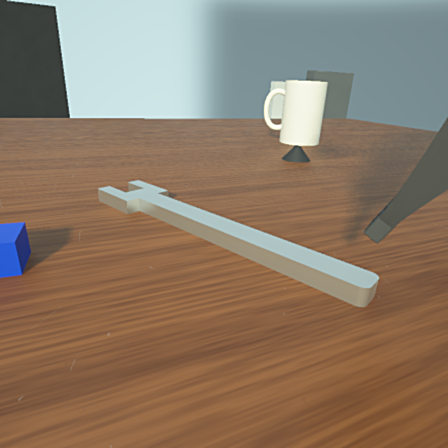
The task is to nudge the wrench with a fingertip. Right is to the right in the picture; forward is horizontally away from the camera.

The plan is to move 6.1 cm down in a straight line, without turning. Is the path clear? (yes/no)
no
